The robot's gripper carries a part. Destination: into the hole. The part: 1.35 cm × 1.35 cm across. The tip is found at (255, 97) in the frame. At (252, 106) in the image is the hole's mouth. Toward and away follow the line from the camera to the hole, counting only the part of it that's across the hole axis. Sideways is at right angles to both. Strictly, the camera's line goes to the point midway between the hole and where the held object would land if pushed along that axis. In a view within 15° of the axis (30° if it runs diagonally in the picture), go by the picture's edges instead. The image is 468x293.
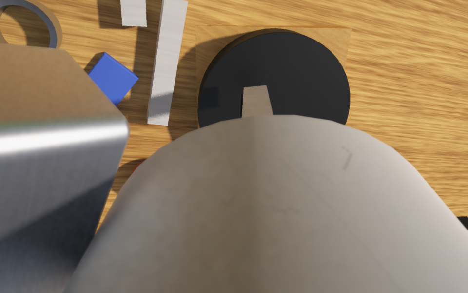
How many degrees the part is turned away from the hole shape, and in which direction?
8° counterclockwise

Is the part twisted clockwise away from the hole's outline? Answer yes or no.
No

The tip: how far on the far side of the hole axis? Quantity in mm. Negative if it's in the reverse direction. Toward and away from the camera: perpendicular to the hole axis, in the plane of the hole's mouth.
-11.2

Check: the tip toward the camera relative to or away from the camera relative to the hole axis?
toward

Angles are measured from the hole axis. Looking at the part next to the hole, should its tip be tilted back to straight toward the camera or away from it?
Its tip should be tilted back toward the camera.

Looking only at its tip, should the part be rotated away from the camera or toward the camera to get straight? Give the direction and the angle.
Toward the camera, 6°

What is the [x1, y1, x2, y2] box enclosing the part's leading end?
[243, 85, 267, 109]

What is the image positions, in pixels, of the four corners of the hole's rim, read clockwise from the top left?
(241, 95), (264, 95), (262, 116), (240, 116)

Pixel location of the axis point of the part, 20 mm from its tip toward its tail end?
(256, 107)

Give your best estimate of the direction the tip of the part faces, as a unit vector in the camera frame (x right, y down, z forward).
[0.04, -0.40, 0.91]

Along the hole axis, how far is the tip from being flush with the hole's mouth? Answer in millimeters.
18.2 mm

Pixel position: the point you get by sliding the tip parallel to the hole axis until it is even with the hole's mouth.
(251, 88)

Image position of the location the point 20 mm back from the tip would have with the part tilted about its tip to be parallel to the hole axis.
(261, 108)

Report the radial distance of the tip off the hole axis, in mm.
12.0
